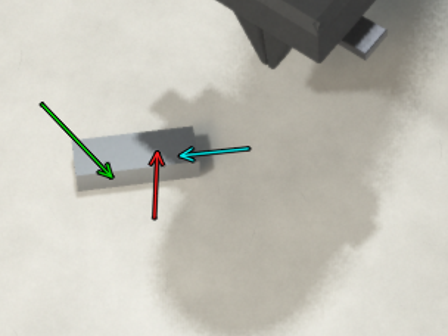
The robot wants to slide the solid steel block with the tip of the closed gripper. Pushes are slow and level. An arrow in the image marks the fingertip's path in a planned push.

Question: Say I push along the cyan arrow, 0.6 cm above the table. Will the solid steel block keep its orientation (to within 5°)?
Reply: Yes
